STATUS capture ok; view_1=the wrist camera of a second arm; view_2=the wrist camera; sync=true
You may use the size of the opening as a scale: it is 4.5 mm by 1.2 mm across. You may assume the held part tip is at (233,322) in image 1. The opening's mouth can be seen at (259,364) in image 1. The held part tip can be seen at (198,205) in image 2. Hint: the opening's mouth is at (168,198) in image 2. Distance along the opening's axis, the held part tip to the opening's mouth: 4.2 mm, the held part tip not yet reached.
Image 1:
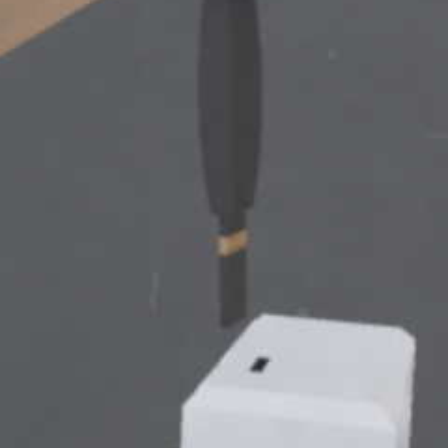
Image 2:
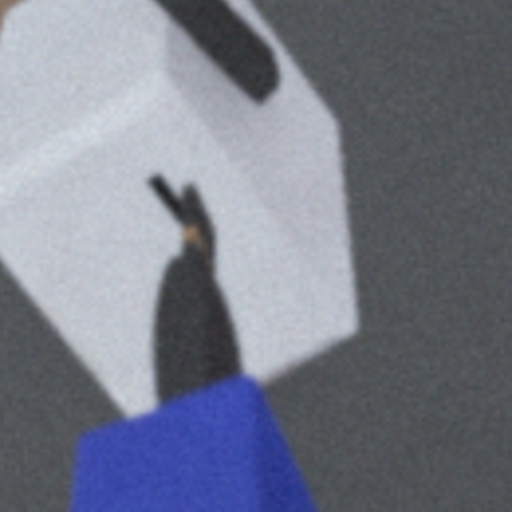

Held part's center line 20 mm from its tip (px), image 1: (231,128)
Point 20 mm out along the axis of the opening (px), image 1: (268,171)
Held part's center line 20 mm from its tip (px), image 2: (200,342)
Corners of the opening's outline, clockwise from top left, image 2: (146,180), (159,173), (191,215), (178,223)
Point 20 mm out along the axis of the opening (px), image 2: (158,341)
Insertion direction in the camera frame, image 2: [0.01, -0.33, 0.94]
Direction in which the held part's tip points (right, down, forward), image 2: [-0.01, -0.28, 0.96]
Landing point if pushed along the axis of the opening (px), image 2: (200,179)
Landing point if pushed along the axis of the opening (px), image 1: (232,361)
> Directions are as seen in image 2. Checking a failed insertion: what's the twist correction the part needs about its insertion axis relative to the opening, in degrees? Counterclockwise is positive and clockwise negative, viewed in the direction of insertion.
12°
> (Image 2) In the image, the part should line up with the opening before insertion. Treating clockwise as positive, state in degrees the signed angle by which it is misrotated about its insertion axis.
+12°
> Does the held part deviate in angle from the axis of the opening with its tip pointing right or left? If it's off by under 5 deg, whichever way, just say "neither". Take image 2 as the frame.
neither
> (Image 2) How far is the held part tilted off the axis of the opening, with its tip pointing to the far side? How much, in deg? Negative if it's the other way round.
3
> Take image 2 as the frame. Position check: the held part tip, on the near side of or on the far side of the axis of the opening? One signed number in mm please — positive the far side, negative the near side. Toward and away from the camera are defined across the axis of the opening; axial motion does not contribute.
-1.8
